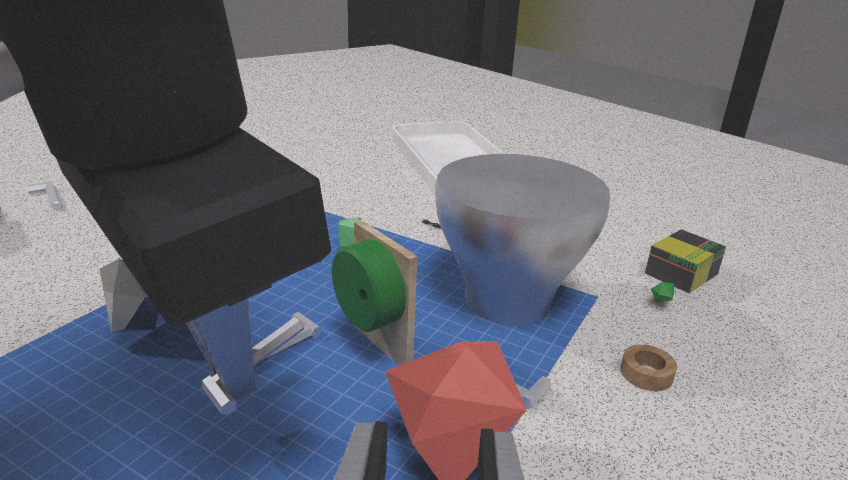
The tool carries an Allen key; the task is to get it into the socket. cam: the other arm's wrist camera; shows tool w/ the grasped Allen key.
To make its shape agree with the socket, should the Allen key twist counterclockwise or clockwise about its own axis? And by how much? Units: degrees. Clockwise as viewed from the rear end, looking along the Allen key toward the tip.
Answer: Hard to tell from this view: probably between 4° clockwise and 25° counterclockwise. I'd look again from closer, or from another side.
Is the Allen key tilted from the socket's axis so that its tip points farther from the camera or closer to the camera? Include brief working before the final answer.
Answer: If it were straight, the Allen key would be seen about 69° from end-on
It's seen about 80° from end-on
Its rear end leans 80 - 69 = 11° farther from the camera, so its tip points closer to the camera
Answer: Closer
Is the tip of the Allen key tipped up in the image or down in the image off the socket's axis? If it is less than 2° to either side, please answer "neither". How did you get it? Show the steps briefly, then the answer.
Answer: Tip at (300, 322)
50 mm back along its center line: (209, 389)
If it were straight, that would be at (197, 361)
The difference has a component of 31.1 px down in the image
At about 2.27 px/mm, that's 31.1 / 2.27 = 13.7 mm
Its rear end leans asin(13.7 / 50) = 16° that way, so its tip points up in the image
Answer: Up
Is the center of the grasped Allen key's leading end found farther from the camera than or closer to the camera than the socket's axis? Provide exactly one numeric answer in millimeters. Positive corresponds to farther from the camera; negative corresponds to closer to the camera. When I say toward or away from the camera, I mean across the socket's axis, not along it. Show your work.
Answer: Tip at (300, 322), socket at (363, 295)
Gap along the axis ≈ 36.4 mm
Pushed straight in, it lands at (363, 299)
Its miss has a component of 1.0 px farther from the camera
Scale that way ≈ 0.9 px/mm
Offset = 1.0 / 0.9 = 1.1 mm
Answer: 1.1
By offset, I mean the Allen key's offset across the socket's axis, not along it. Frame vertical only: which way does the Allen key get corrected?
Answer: Toward the top
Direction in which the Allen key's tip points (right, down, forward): [0.74, -0.54, 0.40]
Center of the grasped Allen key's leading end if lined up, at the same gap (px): (299, 319)
